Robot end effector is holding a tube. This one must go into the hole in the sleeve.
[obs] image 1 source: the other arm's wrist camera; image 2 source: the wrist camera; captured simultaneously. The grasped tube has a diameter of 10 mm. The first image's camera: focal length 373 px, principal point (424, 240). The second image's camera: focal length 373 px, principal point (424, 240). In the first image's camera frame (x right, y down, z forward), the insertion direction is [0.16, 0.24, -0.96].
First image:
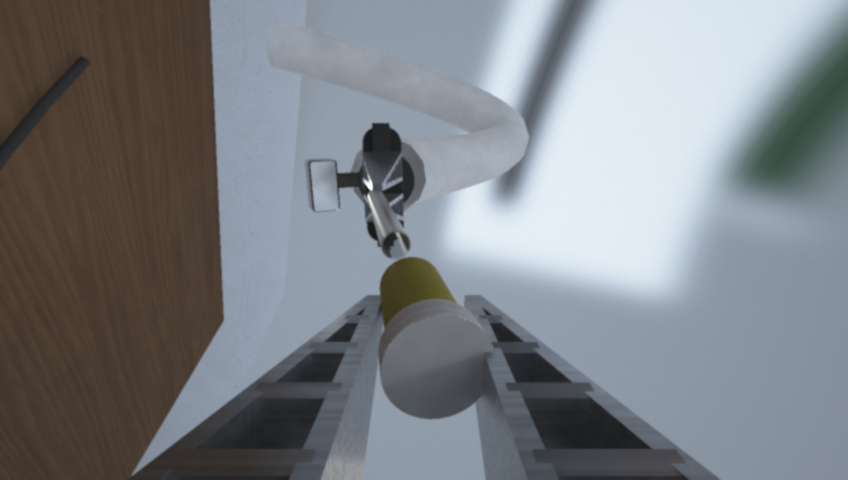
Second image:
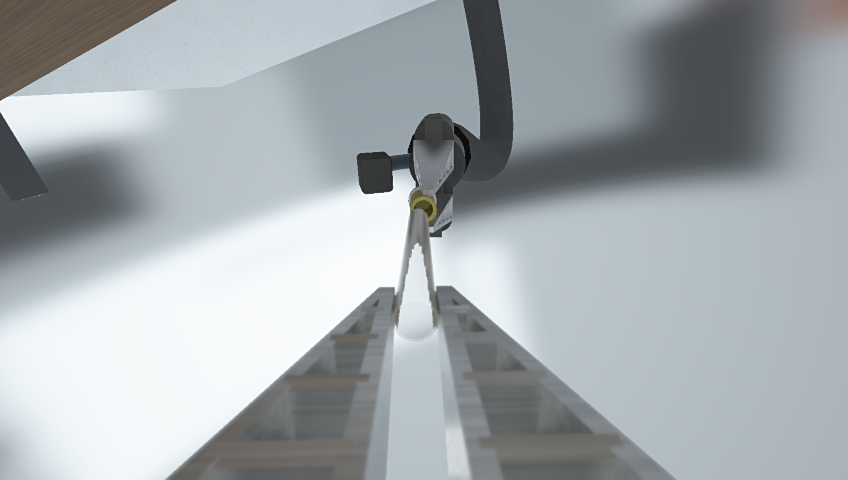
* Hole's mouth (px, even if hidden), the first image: (410, 286)
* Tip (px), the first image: (395, 245)
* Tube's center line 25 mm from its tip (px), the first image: (389, 228)
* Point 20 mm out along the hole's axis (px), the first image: (402, 263)
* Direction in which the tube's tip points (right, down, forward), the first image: [0.18, 0.25, -0.95]
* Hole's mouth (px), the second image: (423, 209)
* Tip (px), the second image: (418, 218)
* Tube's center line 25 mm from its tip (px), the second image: (417, 228)
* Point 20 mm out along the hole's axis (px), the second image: (424, 216)
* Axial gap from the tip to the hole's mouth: 30 mm
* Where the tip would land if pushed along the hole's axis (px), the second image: (417, 207)
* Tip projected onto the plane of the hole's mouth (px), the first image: (405, 274)
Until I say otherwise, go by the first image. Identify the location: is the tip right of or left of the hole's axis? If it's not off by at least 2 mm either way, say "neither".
neither
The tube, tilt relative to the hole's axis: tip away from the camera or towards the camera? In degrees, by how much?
1 deg away
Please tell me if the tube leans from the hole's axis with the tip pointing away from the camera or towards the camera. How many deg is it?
1 deg away
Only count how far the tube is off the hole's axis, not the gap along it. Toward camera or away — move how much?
4 mm away from the camera.
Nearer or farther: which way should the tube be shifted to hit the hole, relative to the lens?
Farther
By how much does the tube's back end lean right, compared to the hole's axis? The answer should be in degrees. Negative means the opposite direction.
-1
